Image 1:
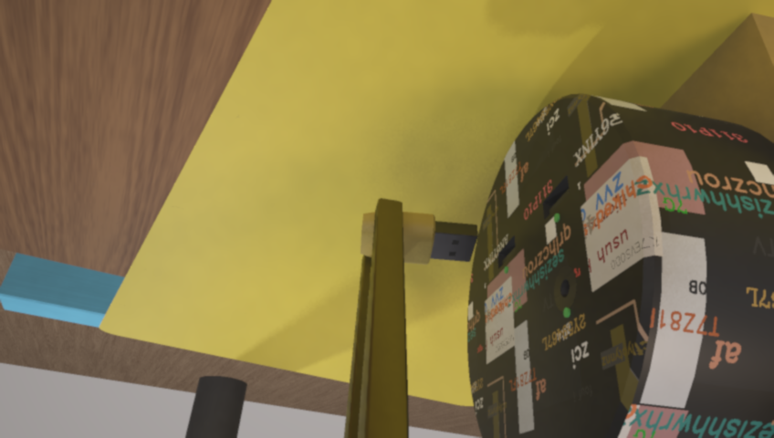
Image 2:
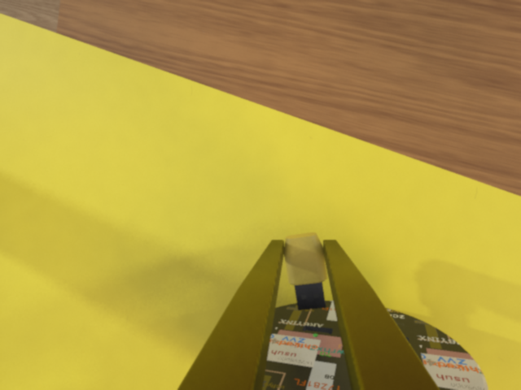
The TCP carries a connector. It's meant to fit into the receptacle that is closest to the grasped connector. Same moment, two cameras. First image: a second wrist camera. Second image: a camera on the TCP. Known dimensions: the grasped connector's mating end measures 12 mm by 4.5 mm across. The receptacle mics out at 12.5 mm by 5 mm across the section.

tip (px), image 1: (473, 243)
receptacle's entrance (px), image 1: (506, 252)
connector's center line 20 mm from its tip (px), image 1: (403, 237)
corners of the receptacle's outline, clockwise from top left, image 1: (514, 234), (515, 251), (498, 269), (497, 253)
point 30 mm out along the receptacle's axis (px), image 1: (401, 237)
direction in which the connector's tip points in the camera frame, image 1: [1.00, 0.09, 0.01]
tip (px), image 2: (311, 307)
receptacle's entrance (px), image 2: (317, 329)
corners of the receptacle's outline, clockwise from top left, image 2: (304, 325), (333, 328), (331, 334), (301, 330)
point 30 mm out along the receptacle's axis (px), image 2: (316, 261)
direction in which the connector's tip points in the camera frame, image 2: [0.16, 0.98, 0.08]
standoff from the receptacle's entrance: 8.5 mm
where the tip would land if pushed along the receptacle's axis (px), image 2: (312, 325)
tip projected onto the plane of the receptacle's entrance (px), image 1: (502, 247)
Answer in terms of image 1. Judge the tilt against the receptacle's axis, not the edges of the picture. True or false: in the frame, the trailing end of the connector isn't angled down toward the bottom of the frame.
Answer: False
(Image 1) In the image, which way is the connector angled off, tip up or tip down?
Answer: Tip up
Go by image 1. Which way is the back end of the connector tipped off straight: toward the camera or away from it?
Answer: The back end is tipped away from the camera.
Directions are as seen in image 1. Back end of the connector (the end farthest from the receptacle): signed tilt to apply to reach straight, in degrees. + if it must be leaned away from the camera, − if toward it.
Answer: -7°
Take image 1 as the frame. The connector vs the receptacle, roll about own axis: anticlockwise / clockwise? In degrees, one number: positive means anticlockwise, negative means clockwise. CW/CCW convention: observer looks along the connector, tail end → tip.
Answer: +11
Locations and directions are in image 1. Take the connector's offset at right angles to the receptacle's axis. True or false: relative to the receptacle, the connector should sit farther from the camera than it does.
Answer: False
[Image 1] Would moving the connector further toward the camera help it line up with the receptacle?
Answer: Yes
